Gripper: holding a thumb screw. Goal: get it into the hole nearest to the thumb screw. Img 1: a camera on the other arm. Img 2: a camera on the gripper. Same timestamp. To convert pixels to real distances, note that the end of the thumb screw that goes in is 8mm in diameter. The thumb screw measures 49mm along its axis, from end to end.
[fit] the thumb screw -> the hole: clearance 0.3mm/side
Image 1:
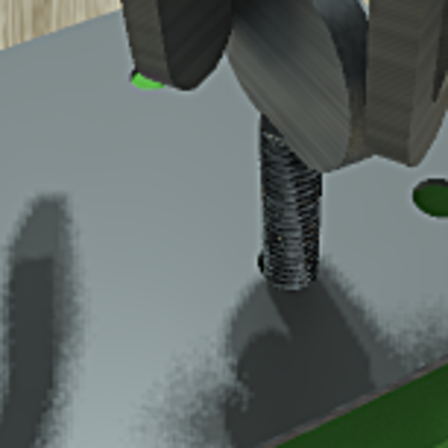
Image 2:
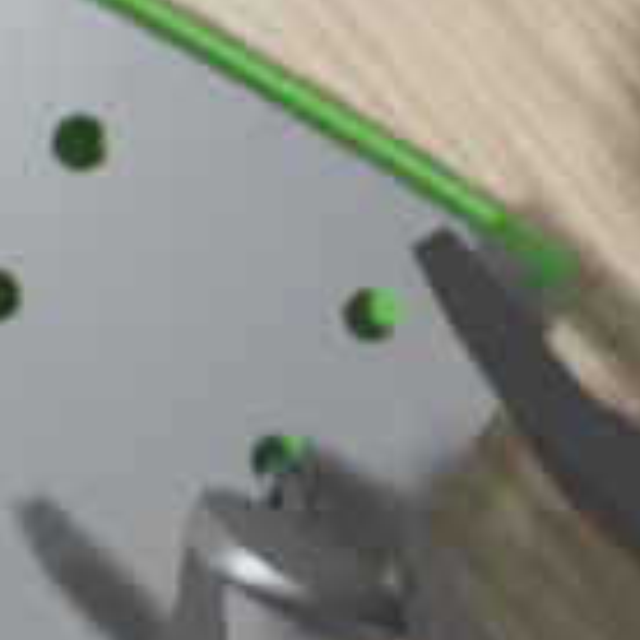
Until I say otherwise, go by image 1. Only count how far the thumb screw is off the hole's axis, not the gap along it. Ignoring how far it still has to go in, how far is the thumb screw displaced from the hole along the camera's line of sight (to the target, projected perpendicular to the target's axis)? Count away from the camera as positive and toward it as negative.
-3.4 mm

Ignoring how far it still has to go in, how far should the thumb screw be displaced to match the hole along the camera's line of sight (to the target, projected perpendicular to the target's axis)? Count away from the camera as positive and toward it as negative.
+3.4 mm

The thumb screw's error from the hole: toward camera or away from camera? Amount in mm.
Toward camera, 3.4 mm.

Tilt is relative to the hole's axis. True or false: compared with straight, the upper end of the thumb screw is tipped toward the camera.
False
